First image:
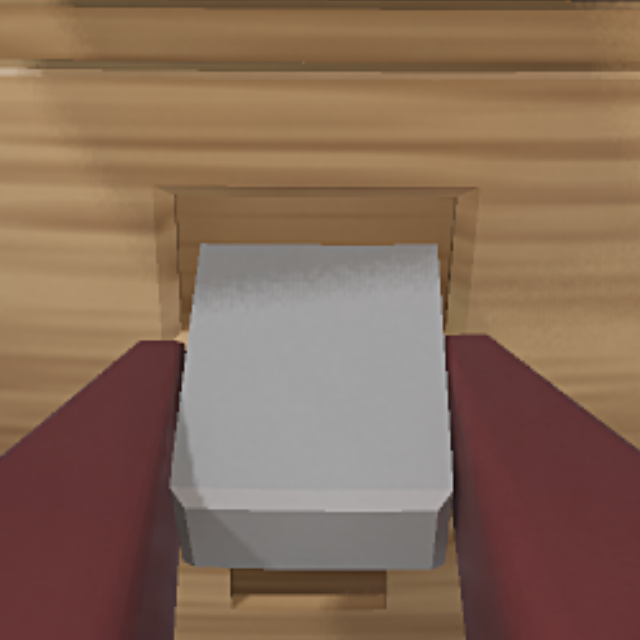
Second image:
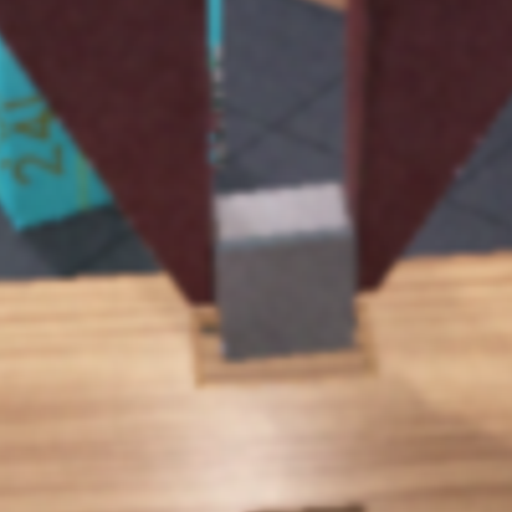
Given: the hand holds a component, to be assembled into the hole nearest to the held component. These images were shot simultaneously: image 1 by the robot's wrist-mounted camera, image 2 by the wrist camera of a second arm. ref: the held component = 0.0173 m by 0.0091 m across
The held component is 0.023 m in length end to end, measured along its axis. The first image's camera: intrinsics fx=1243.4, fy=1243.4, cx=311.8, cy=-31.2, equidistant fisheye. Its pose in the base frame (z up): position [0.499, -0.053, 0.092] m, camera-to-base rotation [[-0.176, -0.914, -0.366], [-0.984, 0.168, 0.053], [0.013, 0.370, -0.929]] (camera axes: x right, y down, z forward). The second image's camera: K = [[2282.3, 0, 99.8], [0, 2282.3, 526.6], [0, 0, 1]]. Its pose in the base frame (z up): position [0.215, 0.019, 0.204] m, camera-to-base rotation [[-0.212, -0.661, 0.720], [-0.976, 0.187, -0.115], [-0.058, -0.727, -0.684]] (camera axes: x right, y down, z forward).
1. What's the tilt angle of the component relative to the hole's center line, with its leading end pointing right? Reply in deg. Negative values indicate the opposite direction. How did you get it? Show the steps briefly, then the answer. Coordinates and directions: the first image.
Leading end at [319, 278]
20 mm back along its center line: [313, 497]
If it were straight, that would be at [325, 462]
The difference has a component of 13.5 px left
At about 15.77 px/mm, that's 13.5 / 15.77 = 0.9 mm
Its rear end leans asin(0.9 / 20) = 3° that way, so its leading end points right
Answer: 3
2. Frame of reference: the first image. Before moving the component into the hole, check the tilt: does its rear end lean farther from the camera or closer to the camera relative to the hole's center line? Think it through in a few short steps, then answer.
Leading end at [319, 278]
20 mm back along its center line: [313, 497]
If it were straight, that would be at [325, 462]
The difference has a component of 38.1 px farther from the camera
At about 10.79 px/mm, that's 38.1 / 10.79 = 3.5 mm
Its rear end leans asin(3.5 / 20) = 10° that way, so its leading end points closer to the camera
Answer: Farther
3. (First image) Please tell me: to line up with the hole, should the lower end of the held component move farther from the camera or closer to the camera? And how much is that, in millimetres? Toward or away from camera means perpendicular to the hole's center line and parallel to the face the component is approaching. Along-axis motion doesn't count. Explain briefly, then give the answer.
The first image: leading end at [319, 278], hole at [315, 275]
The second image: leading end at [284, 336], hole at [282, 345]
Let g be the gap along the axis, d the offset away from the first image's camera, and s the offset to the right in the first image
s ≈ 0.4 mm
In the first image it looks 0.3 mm out along the axis: 0.59 g + 0.81 d = 0.3
In the second image it looks 1.2 mm out along the axis: 0.78 g - 0.62 d + 0.07 s = 1.2
Solving: g = 1.1 mm, d = -0.5 mm
Answer: 0.5 mm farther
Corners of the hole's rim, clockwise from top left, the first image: [173, 202], [458, 203], [446, 339], [180, 339]
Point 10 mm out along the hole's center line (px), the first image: [317, 357]
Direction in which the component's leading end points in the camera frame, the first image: [0.03, -0.53, 0.85]
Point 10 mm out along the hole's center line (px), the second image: [282, 284]
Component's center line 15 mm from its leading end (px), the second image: [282, 258]
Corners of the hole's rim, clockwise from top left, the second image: [200, 319], [357, 309], [368, 371], [205, 381]
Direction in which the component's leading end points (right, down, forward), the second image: [0.09, 0.59, 0.80]
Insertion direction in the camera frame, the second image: [0.06, 0.73, 0.68]
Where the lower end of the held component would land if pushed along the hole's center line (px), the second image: [284, 342]
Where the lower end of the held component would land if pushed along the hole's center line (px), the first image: [319, 270]
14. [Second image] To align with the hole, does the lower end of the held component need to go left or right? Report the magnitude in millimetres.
0.3 mm left
